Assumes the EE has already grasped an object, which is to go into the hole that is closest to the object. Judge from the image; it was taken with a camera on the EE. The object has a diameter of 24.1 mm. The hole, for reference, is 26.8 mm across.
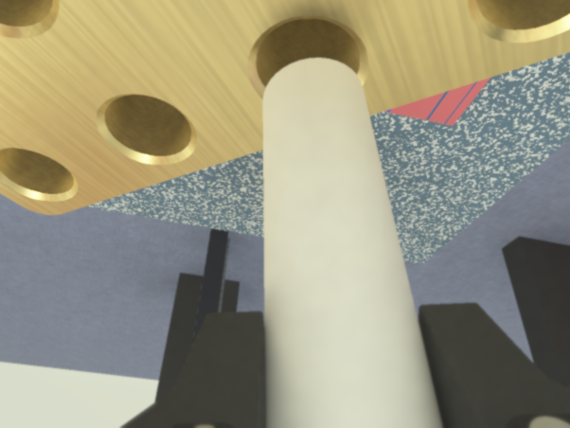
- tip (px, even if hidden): [312, 98]
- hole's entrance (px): [307, 70]
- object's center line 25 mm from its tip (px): [321, 176]
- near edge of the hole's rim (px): [307, 23]
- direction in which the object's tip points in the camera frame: [-0.01, -0.78, 0.62]
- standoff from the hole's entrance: 10.7 mm
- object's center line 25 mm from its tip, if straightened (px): [312, 180]
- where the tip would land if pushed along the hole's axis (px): [312, 70]
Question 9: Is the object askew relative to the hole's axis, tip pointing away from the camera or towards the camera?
away
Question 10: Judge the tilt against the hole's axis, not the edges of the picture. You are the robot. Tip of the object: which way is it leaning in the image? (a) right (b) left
b
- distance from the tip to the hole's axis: 1.3 mm
